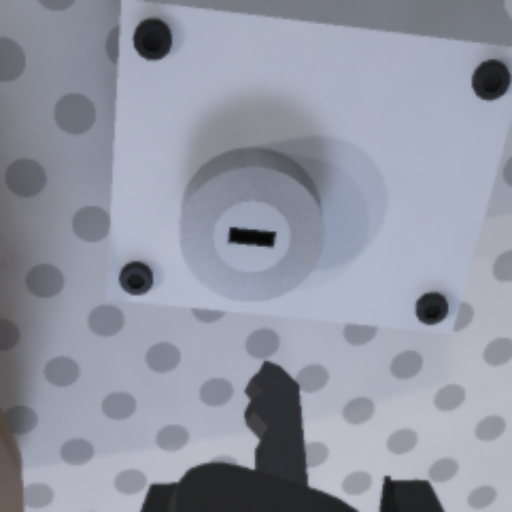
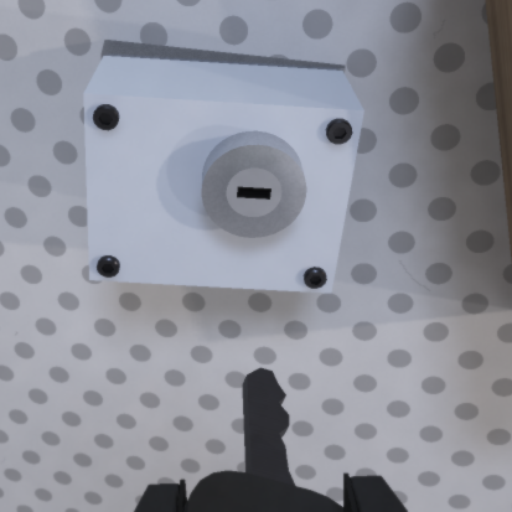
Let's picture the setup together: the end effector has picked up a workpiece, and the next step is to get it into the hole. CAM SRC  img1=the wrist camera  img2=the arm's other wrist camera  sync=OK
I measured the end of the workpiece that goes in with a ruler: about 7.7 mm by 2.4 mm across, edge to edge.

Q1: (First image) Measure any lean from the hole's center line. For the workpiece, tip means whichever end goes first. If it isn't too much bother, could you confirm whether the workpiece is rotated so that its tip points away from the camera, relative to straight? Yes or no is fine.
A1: No
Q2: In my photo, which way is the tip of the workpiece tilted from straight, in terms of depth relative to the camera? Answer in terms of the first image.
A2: Toward the camera
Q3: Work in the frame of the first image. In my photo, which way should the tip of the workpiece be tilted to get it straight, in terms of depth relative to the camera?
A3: Away from the camera
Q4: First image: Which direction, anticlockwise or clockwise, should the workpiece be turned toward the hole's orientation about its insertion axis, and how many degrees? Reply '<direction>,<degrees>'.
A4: anticlockwise,16
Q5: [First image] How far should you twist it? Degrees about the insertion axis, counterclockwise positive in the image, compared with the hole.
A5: +16
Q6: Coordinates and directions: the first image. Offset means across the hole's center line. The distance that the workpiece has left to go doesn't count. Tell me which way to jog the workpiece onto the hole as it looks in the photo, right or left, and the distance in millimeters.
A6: Left, 1.5 millimeters
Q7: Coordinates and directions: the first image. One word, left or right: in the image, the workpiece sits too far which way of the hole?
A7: right
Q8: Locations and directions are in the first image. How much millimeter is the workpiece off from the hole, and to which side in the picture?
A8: 1.5 mm to the right
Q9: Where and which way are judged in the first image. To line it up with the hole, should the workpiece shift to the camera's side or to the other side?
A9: the other side
